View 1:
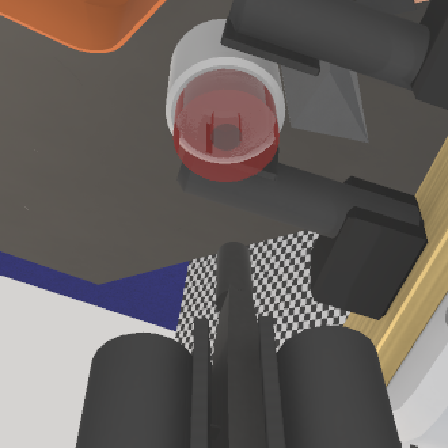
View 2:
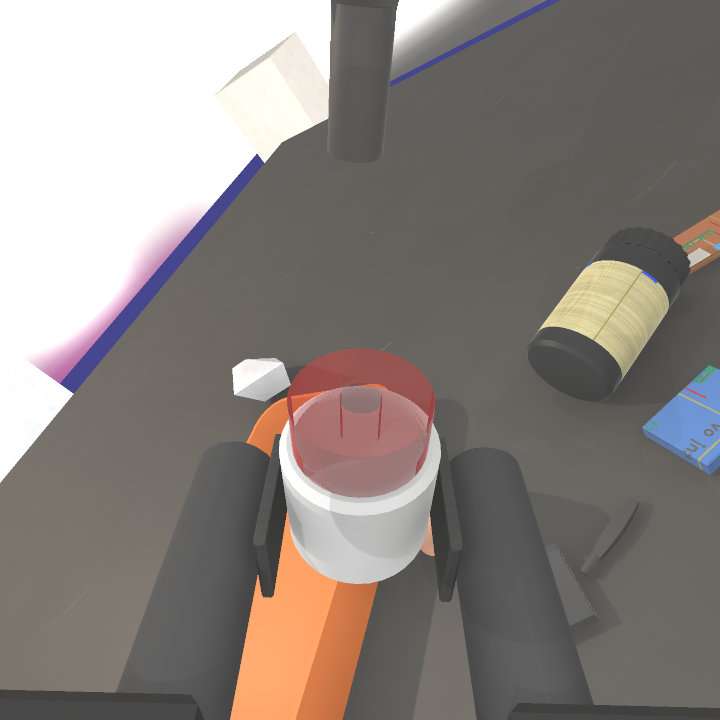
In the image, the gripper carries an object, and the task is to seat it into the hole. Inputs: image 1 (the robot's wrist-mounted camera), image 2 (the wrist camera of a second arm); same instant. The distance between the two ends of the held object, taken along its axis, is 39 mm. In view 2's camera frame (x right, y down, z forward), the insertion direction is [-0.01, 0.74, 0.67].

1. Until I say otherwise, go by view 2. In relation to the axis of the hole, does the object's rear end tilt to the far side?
yes
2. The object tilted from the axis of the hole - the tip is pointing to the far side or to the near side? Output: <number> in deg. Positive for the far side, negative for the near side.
-2
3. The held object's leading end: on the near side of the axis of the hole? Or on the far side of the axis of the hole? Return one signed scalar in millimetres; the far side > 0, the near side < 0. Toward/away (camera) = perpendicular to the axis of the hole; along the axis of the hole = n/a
-1
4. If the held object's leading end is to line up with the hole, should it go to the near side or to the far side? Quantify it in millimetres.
far side, 1 mm
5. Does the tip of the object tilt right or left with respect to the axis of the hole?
left
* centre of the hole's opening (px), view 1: (226, 137)
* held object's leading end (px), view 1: (233, 254)
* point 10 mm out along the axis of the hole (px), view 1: (227, 175)
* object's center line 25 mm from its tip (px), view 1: (237, 427)
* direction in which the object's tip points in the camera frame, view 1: [-0.02, -0.52, 0.85]
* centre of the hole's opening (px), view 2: (361, 397)
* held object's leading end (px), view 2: (355, 153)
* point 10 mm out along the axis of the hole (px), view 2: (362, 321)
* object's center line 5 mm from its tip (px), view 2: (360, 73)
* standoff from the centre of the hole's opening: 26 mm
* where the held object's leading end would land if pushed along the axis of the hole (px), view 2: (353, 401)
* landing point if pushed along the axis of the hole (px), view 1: (229, 143)
